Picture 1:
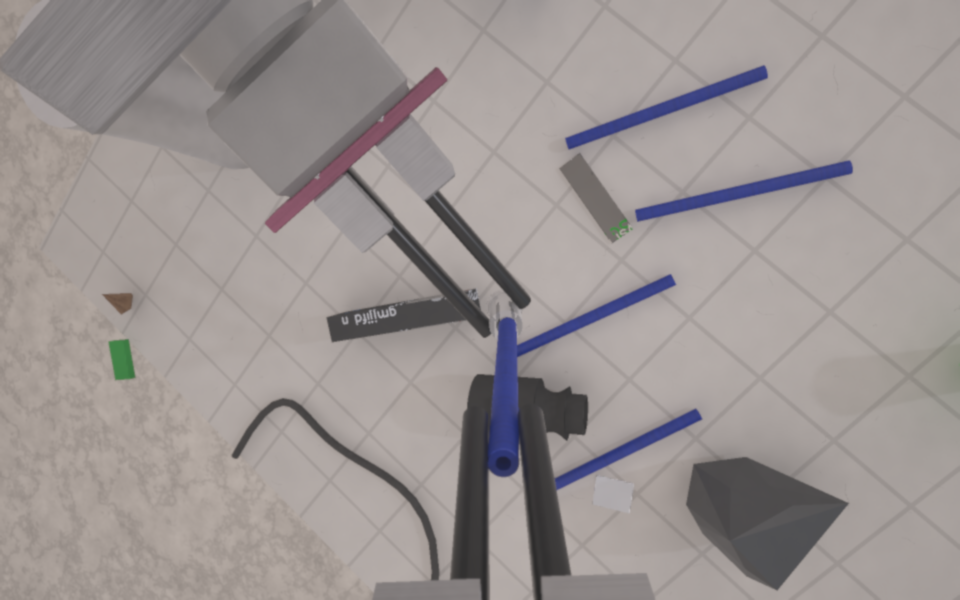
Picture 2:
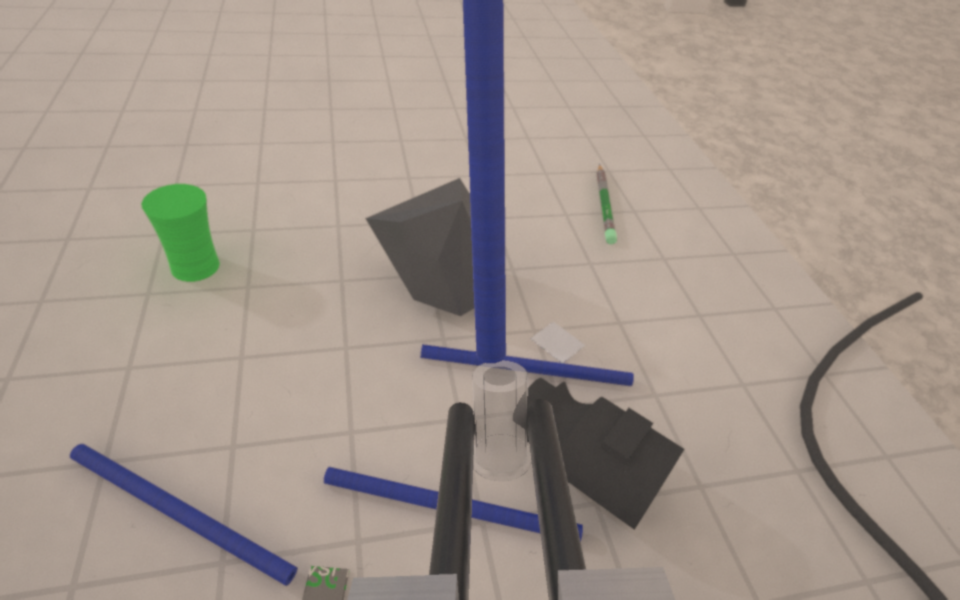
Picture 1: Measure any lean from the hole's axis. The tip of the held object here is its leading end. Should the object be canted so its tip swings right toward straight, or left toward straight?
Left

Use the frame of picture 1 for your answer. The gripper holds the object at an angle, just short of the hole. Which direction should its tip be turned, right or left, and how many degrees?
Left, 2 degrees

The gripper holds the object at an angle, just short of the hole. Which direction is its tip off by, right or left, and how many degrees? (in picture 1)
Right, 2 degrees

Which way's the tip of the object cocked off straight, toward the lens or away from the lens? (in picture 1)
Away

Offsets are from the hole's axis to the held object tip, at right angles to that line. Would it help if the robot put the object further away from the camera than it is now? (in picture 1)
Yes

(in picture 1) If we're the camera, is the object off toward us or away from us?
toward us

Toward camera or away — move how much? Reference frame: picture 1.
2.8 mm away from the camera.

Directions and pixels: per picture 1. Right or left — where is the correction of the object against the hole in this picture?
Left

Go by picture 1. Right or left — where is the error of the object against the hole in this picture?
Right
